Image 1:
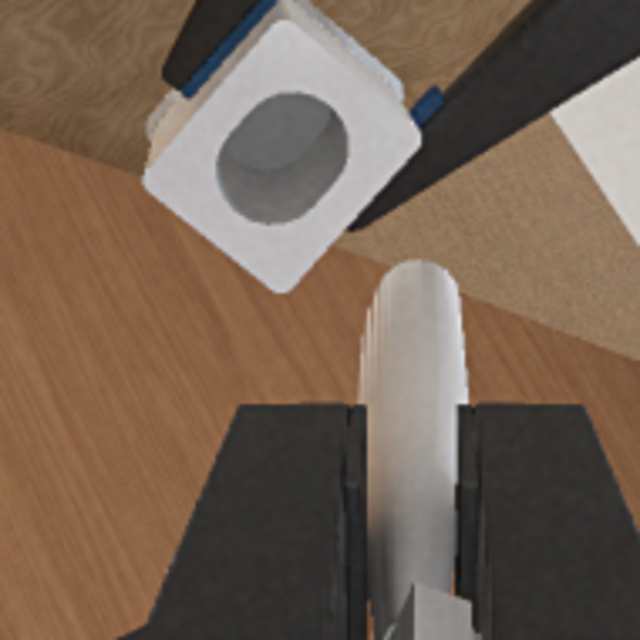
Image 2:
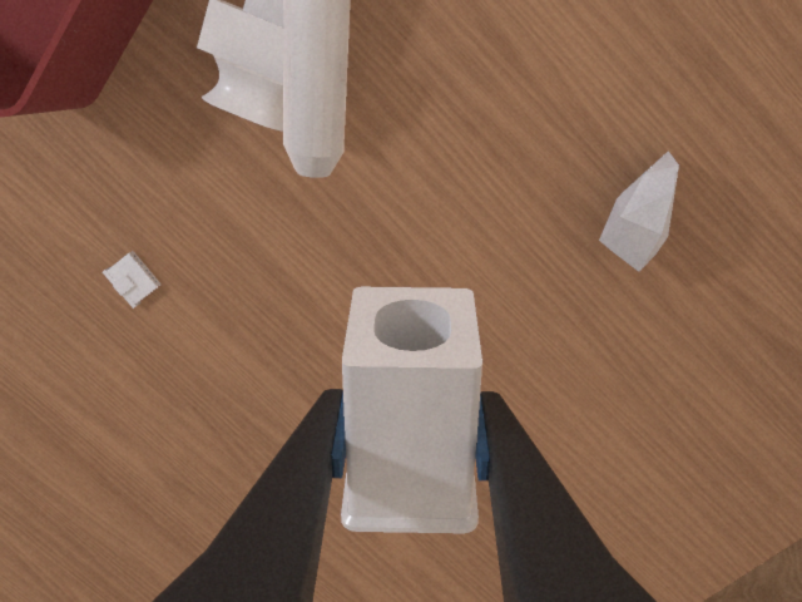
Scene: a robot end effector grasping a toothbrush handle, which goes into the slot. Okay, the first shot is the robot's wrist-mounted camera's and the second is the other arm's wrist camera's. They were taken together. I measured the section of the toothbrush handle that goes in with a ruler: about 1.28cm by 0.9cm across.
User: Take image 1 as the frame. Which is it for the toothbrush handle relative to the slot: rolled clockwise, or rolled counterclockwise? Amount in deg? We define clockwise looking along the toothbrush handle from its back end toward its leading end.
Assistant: 20° counterclockwise
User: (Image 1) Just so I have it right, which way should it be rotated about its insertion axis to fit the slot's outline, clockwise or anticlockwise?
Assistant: Clockwise
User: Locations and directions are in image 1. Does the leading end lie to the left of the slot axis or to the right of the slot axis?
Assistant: right
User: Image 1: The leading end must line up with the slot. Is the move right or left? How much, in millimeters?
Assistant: 13.1 mm left
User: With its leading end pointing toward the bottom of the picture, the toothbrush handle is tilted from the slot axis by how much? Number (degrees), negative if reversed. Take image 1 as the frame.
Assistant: -1
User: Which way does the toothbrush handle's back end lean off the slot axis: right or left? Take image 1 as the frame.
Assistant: left
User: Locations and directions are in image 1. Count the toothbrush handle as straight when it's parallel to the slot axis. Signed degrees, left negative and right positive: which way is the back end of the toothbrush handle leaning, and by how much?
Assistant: -6°
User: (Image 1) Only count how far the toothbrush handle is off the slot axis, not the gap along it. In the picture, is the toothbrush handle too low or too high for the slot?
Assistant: It's too low in the picture.
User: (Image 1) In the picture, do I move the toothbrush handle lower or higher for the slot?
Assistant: Move it higher in the picture.
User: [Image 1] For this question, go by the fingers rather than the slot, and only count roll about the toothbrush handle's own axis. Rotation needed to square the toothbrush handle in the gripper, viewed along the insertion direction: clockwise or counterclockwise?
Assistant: Counterclockwise
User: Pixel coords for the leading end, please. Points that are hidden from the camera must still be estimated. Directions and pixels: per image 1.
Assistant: (411, 304)
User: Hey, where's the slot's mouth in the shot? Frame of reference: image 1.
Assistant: (282, 158)
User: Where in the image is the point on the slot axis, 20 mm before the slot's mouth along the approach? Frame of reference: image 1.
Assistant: (287, 193)
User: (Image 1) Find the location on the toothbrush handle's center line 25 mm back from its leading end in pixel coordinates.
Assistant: (411, 381)
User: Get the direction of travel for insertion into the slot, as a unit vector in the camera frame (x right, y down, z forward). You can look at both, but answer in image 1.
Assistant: [-0.11, -0.45, 0.88]
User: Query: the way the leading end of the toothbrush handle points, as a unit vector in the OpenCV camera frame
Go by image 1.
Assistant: [0.00, -0.47, 0.88]
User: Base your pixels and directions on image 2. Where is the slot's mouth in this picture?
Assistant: (412, 323)
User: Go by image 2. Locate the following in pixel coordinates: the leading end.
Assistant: (312, 171)
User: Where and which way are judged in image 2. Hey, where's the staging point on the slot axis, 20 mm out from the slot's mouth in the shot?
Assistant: (414, 226)
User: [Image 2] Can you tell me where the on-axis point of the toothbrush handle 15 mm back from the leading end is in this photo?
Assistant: (314, 77)
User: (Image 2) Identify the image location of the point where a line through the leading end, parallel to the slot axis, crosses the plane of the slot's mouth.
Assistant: (321, 324)
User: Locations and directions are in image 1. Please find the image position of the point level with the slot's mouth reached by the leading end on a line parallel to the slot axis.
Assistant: (386, 238)
